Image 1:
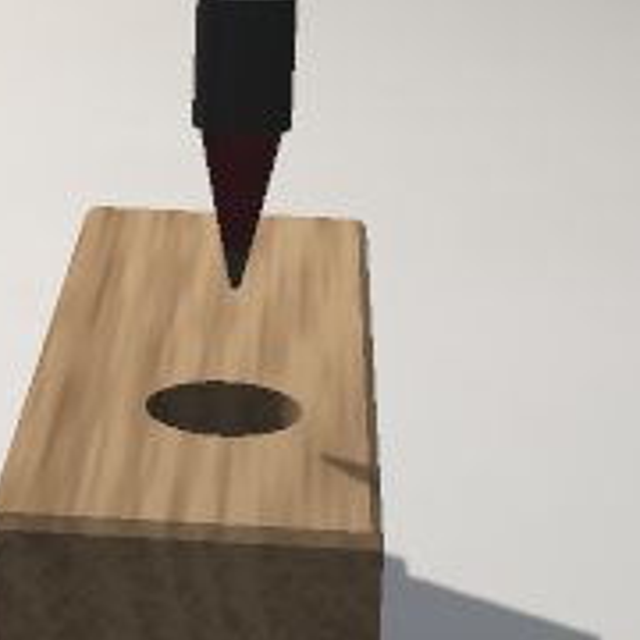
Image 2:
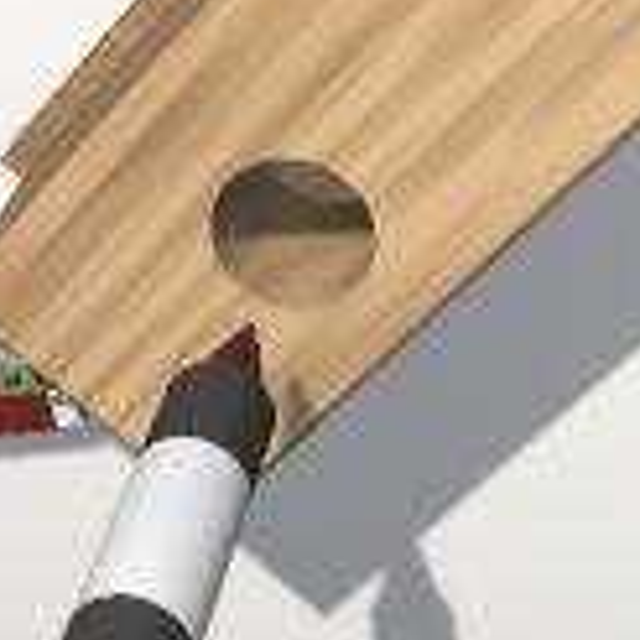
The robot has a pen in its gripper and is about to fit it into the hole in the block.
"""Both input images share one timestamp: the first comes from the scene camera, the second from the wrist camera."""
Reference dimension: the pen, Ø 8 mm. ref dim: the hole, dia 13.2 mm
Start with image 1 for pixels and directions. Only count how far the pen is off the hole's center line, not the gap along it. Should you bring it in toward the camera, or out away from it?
Out away from it
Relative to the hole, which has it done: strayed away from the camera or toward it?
toward
